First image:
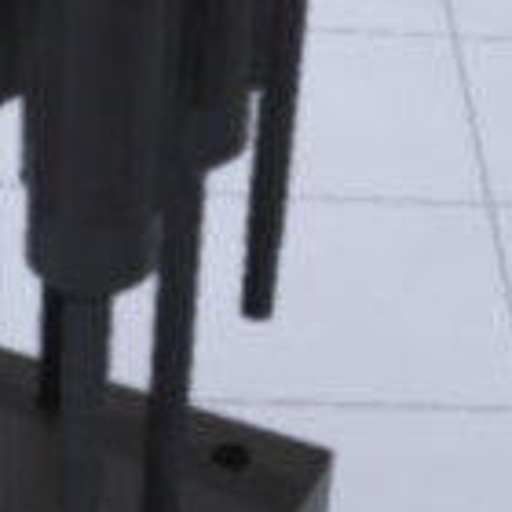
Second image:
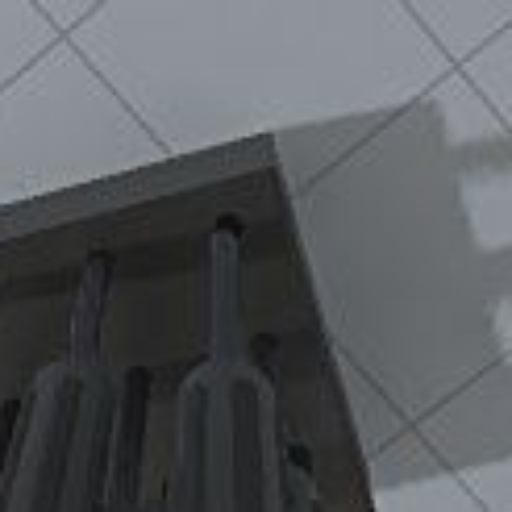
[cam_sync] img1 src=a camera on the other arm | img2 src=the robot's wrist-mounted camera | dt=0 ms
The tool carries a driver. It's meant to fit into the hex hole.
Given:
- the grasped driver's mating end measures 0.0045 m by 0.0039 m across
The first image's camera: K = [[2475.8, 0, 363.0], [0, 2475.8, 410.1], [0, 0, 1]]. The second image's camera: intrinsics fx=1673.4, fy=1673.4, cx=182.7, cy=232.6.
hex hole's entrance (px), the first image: [231, 456]
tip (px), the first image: [256, 312]
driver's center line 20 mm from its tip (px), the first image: [271, 166]
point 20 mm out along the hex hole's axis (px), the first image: [244, 321]
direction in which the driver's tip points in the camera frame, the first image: [-0.11, 0.77, 0.63]
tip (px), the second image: [223, 241]
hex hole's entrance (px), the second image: [228, 226]
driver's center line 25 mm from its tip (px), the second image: [224, 296]
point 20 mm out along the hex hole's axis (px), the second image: [229, 265]
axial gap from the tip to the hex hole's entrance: 18.8 mm
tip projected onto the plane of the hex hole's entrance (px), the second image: [223, 206]
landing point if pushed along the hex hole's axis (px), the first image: [244, 438]

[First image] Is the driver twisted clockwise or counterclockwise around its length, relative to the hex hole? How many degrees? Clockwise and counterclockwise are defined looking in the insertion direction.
Unclear from this view: probably between 43.0° clockwise and 8.0° clockwise. A closer look or another angle would help.

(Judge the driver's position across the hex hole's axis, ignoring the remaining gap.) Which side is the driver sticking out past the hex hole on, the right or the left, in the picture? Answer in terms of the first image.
right

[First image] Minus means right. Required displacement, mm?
1.3 mm

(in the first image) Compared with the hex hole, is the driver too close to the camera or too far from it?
Too far

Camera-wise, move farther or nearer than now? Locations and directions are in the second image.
Farther

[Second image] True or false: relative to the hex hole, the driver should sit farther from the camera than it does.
True
